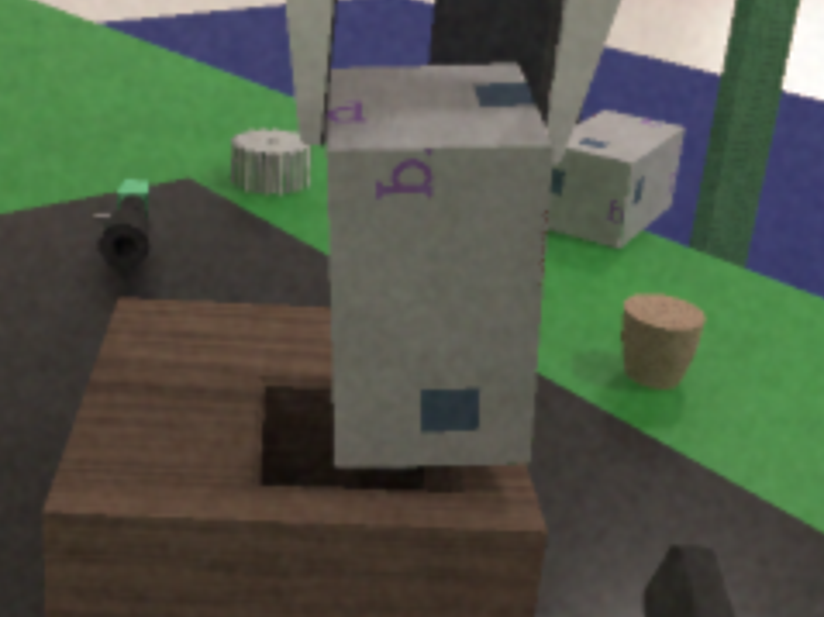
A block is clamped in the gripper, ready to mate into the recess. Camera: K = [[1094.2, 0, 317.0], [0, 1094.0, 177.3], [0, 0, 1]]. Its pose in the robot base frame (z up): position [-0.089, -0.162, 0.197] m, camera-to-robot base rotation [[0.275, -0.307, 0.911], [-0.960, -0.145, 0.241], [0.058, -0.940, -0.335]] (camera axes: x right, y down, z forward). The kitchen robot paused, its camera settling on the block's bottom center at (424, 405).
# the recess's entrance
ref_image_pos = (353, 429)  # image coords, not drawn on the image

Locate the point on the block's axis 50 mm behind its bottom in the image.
(428, 224)
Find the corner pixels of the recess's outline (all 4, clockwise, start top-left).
(265, 379), (433, 386), (455, 488), (259, 480)
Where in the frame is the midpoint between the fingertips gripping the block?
(428, 150)
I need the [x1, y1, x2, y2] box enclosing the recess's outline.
[259, 379, 455, 488]
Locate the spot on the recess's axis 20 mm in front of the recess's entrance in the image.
(359, 357)
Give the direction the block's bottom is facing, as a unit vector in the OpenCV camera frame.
[0.03, 0.89, 0.45]
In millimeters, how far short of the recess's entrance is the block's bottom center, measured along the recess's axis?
8.9 mm
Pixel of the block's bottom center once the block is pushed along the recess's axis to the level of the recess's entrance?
(421, 437)
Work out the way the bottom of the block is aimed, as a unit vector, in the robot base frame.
[0.14, -0.05, -0.99]
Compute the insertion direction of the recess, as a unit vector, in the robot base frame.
[0.00, 0.00, -1.00]
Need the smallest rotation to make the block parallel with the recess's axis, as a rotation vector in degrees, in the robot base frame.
[3, 8, 0]
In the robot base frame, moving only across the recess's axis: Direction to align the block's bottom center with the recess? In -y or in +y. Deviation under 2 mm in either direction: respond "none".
+y
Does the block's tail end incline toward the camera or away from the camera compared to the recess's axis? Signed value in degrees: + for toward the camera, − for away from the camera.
8
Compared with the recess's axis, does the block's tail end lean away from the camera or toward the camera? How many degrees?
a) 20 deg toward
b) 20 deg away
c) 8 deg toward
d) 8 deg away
c
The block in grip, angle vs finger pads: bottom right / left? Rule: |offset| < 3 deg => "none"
Right
